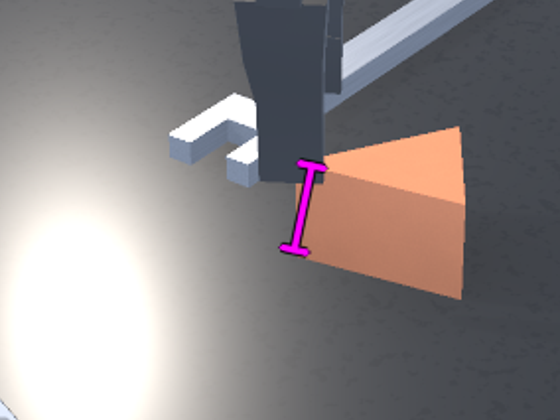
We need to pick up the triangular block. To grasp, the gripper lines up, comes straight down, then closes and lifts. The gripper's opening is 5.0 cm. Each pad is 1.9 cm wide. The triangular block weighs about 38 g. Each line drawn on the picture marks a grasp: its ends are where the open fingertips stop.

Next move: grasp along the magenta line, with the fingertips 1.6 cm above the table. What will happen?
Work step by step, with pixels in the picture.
Open fingertips: [294, 249] and [312, 165]
Way in: clear.
The fingers overlap it by 1.9 cm from their tips.
Width at the pads: 0.9 cm
Once gripped, the pads press on it about 25° from head-on.
Weight: about 38 g
Center of mass: [405, 211], 2.8 cm horizontally from the middle of where it's gripped
The pads can hold that.
Answer: It's held firmly, and lifts cleanly.
